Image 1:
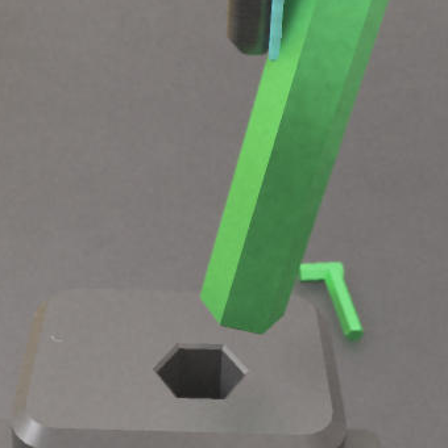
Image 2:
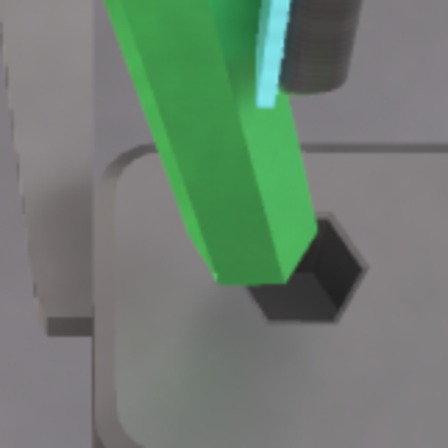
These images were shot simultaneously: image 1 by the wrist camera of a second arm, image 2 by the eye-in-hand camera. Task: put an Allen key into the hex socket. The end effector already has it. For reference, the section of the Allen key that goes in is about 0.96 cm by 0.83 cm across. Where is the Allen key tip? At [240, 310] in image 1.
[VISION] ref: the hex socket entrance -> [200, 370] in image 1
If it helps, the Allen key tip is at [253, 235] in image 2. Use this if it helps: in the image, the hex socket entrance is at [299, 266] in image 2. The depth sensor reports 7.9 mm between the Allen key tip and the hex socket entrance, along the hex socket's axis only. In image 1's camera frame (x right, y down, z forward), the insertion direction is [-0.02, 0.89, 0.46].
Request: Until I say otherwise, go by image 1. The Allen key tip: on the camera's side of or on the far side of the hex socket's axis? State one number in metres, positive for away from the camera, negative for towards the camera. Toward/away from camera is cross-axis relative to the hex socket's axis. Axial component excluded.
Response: 0.0011
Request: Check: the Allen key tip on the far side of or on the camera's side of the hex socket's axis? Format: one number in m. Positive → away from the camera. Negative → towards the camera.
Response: 0.0011
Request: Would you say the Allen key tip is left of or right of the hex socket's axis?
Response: right
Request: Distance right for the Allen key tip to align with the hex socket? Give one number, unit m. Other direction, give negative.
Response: -0.0042
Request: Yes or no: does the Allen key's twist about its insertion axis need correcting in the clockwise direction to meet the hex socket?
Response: No
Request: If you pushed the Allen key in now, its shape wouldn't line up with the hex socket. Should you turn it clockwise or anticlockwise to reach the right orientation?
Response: Turn it anticlockwise.
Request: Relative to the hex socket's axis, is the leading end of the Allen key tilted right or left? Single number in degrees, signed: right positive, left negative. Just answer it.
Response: -11
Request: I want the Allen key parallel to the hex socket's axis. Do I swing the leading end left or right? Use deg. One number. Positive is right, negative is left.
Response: 11
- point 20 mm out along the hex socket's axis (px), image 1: [206, 222]
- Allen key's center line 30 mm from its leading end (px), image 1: [313, 71]
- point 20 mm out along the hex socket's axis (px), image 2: [327, 153]
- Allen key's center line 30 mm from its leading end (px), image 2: [196, 39]
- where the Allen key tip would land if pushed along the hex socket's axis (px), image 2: [245, 277]
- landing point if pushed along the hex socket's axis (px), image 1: [237, 366]
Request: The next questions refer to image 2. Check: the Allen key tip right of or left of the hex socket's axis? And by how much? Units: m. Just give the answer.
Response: left, 0.0039 m
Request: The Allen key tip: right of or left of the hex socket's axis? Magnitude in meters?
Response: left, 0.0039 m
